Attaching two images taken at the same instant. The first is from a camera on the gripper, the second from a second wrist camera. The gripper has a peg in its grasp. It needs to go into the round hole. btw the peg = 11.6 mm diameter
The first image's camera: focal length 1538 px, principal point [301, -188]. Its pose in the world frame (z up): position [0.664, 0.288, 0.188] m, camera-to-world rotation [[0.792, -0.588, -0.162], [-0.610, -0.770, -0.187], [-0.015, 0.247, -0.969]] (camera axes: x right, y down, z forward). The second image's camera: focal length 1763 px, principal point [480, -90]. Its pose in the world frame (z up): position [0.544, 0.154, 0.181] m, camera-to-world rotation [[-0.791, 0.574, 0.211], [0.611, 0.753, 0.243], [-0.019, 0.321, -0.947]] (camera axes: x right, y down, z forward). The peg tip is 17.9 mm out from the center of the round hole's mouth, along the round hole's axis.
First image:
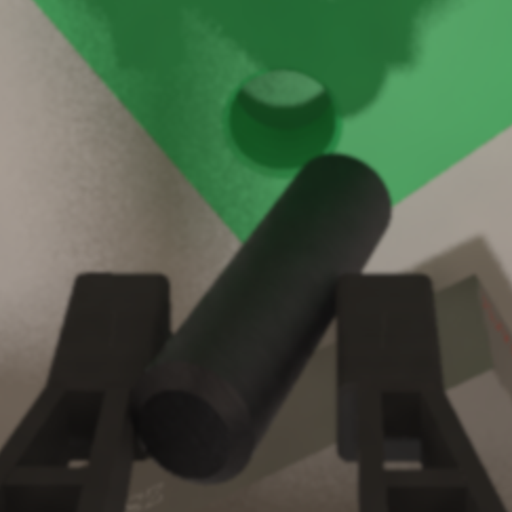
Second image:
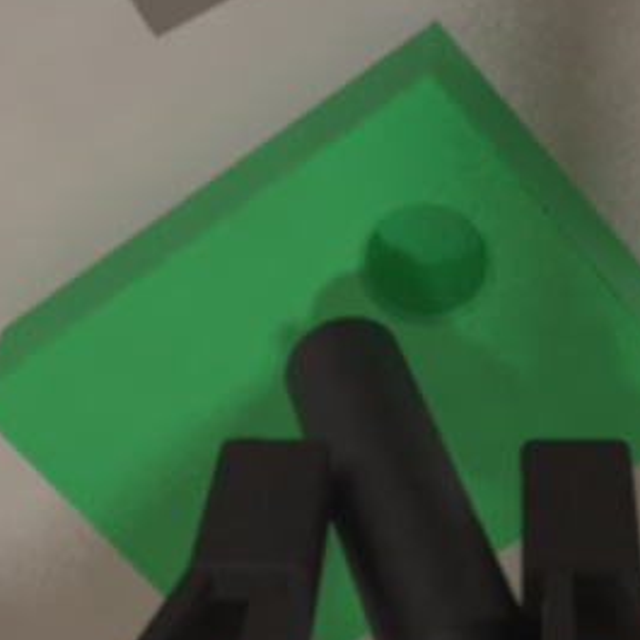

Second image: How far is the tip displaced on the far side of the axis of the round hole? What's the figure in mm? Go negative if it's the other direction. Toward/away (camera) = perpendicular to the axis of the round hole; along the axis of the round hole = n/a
1.0

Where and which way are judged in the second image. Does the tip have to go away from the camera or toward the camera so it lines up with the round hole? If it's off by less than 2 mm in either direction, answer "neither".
neither

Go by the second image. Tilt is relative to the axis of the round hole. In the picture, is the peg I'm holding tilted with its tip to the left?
Yes

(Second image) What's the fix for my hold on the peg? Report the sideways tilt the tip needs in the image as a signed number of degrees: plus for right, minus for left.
18°

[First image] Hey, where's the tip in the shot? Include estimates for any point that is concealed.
[346, 195]

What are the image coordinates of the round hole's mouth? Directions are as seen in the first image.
[282, 123]

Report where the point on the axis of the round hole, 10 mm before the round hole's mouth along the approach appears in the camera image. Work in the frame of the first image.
[279, 161]

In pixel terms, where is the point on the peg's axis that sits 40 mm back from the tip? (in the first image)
[208, 399]

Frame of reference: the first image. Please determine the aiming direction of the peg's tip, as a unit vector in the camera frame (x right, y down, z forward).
[0.33, -0.21, 0.92]

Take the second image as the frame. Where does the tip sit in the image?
[339, 359]

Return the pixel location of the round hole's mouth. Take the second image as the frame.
[426, 265]

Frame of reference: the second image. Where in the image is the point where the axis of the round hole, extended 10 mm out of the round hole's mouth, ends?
[421, 315]

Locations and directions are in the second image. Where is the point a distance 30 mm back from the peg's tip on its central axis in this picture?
[421, 562]

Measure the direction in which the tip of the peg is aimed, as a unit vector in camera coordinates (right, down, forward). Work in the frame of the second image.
[-0.29, -0.33, 0.90]

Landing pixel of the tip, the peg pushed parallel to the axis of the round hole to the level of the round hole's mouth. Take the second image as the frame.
[355, 264]

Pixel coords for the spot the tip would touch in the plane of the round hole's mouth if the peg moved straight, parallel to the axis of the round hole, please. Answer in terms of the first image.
[344, 123]
